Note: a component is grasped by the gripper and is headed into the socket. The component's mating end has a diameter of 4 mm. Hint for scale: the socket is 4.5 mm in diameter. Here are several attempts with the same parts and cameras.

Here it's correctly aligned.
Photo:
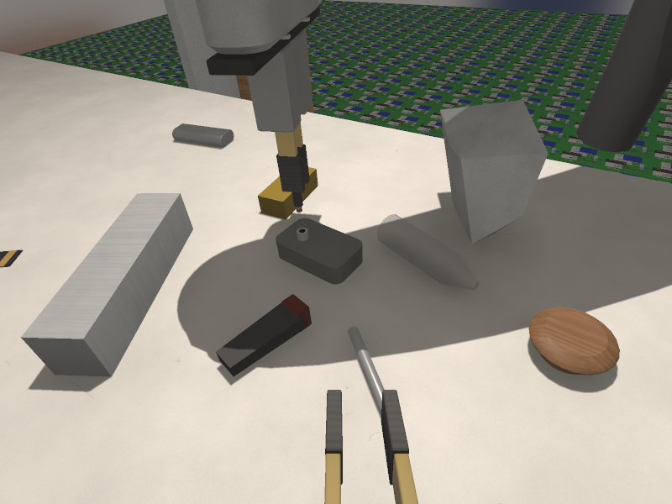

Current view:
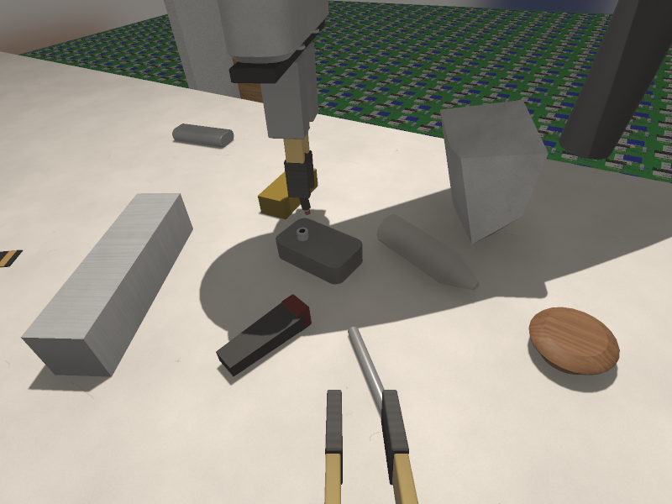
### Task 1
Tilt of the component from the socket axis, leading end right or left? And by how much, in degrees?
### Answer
Right, 6°
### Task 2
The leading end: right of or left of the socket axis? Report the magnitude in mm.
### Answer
Right, 5 mm
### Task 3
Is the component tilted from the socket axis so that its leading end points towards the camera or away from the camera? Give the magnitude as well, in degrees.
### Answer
Away, 3°
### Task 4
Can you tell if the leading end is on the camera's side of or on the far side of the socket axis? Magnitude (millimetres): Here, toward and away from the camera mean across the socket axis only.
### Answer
Far side, 5 mm
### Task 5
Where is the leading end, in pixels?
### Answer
[307, 213]
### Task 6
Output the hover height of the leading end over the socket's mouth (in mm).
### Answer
11 mm

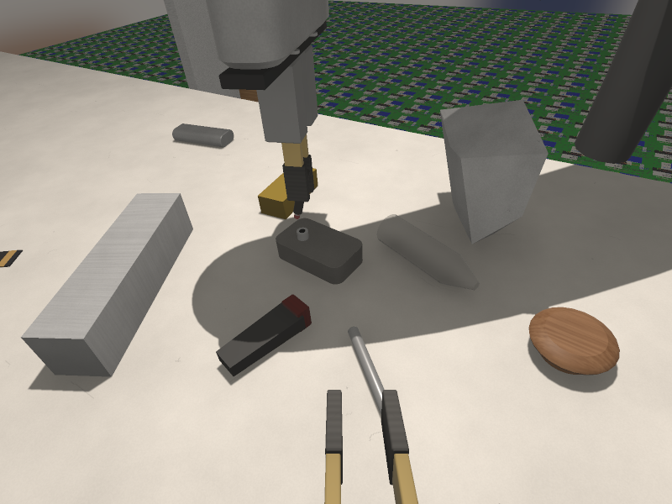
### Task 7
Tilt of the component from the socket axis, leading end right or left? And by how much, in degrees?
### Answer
Left, 14°
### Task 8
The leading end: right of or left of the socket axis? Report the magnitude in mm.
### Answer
Left, 2 mm
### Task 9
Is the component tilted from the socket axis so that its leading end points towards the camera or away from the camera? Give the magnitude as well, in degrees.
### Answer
Away, 6°
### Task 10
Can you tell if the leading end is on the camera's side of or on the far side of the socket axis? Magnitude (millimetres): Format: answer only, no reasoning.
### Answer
Far side, 2 mm
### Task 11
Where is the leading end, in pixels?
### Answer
[296, 217]
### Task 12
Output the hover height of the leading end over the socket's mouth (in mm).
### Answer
11 mm

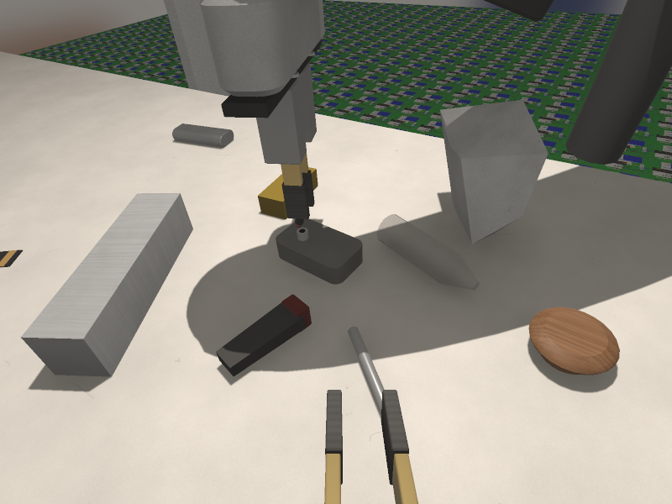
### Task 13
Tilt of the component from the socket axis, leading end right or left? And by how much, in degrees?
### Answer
Left, 11°
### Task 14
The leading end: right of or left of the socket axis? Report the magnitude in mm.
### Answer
Left, 2 mm
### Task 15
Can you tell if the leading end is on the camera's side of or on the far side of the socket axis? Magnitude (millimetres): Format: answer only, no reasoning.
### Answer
Far side, 2 mm
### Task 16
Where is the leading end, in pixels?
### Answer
[298, 225]
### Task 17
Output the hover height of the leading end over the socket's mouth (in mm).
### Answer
3 mm

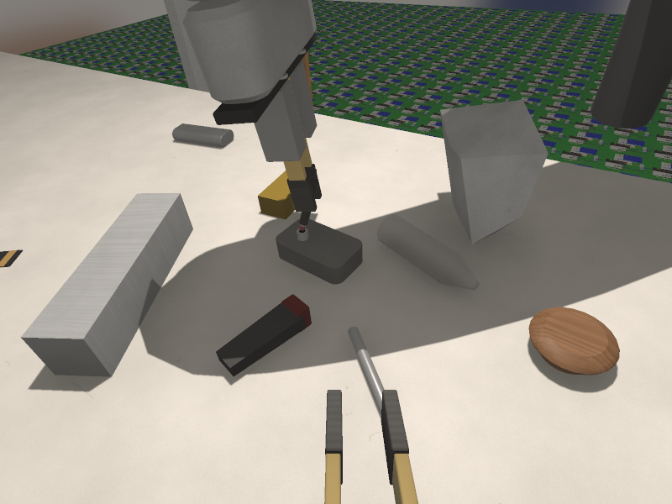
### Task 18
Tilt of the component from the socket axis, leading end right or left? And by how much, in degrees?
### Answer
Left, 19°
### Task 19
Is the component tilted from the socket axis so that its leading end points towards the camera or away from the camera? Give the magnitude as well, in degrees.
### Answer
Towards, 3°
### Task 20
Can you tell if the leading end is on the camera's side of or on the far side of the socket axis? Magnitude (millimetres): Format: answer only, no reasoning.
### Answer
Far side, 1 mm
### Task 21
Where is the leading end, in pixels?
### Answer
[302, 228]
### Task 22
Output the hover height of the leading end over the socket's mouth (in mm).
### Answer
1 mm

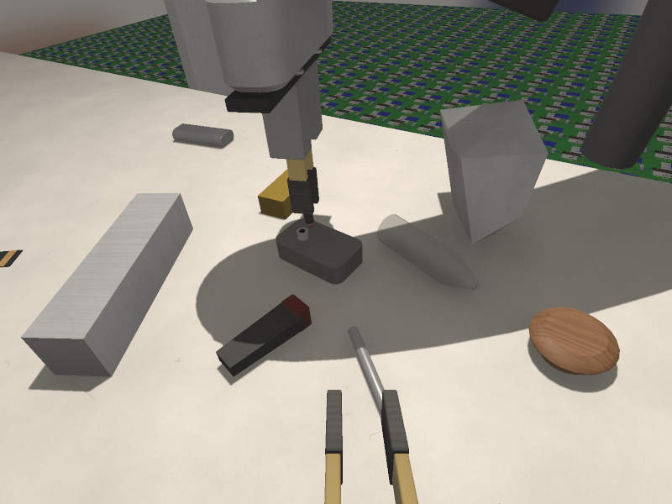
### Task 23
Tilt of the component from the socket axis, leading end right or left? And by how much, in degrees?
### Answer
Right, 4°
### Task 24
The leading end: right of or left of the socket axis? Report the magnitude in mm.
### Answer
Right, 6 mm
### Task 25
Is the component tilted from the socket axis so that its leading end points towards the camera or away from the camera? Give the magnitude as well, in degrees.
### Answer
Away, 7°
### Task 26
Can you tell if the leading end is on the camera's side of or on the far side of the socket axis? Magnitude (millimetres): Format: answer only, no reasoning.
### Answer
Far side, 1 mm
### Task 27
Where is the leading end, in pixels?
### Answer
[310, 226]
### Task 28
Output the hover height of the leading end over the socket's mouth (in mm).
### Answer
2 mm

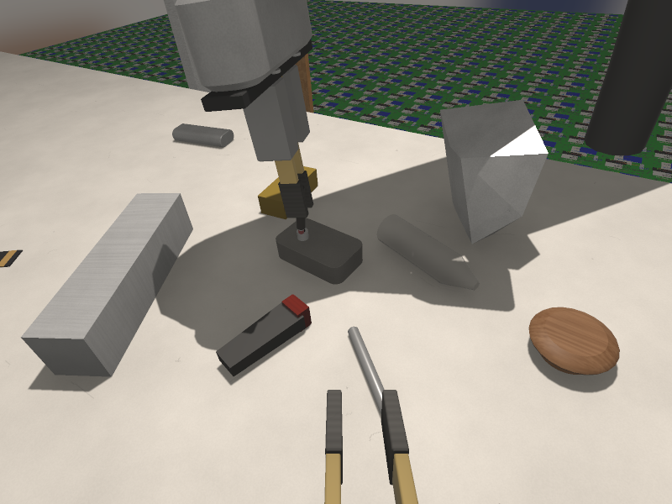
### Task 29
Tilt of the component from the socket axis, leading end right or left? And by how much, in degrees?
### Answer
Left, 5°
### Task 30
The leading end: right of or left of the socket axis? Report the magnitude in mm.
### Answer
Left, 1 mm
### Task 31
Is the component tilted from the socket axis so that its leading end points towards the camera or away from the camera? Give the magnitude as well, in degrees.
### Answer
Away, 5°
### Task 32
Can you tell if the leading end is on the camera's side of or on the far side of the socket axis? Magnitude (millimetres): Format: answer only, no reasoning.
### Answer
Camera's side, 2 mm
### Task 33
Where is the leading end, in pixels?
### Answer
[301, 232]
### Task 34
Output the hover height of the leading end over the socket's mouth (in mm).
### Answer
0 mm

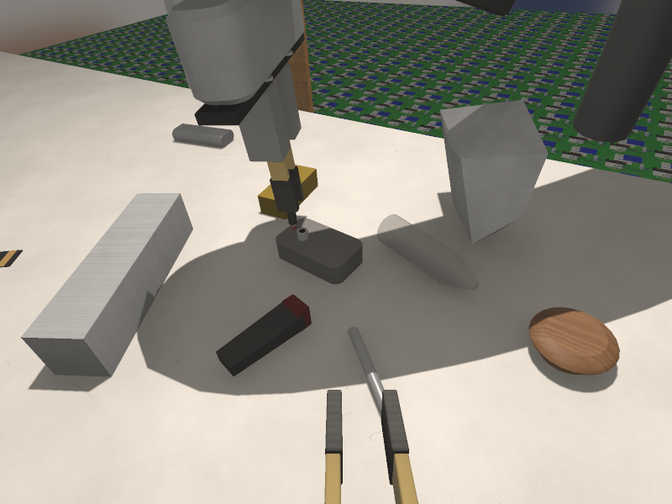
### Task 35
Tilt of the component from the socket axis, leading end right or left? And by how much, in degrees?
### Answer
Left, 1°
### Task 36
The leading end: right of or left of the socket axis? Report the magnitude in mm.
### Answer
Left, 6 mm
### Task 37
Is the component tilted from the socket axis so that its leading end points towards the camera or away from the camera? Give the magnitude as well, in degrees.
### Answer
0°
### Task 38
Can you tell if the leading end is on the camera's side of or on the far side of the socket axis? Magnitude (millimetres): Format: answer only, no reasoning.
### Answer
Far side, 4 mm
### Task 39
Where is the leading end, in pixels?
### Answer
[293, 228]
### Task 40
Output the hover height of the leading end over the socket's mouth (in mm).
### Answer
0 mm
